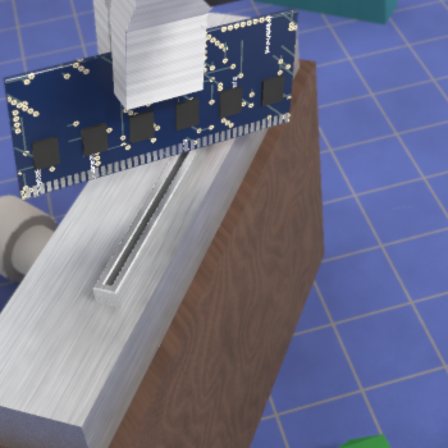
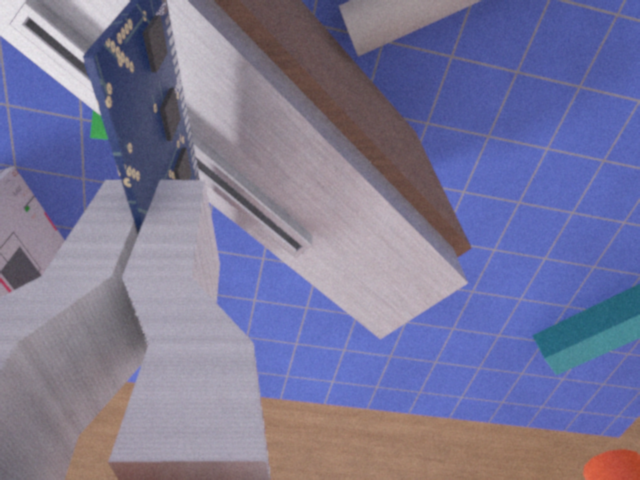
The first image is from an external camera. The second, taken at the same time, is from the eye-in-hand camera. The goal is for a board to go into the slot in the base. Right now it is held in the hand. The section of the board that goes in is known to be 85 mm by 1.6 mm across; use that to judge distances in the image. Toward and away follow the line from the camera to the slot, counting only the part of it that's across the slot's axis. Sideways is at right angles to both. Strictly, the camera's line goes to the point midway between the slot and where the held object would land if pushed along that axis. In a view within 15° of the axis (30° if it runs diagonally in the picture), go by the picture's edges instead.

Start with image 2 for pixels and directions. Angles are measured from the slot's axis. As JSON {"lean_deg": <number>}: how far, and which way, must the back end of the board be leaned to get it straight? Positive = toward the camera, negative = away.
{"lean_deg": 7}
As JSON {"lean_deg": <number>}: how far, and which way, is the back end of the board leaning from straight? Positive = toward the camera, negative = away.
{"lean_deg": -7}
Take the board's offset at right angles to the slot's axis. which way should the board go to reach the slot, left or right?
left
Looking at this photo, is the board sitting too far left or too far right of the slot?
It's sitting too far right.
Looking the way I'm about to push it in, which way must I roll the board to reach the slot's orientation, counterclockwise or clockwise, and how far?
Counterclockwise, 43°.
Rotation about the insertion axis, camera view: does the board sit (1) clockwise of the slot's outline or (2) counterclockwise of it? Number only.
1
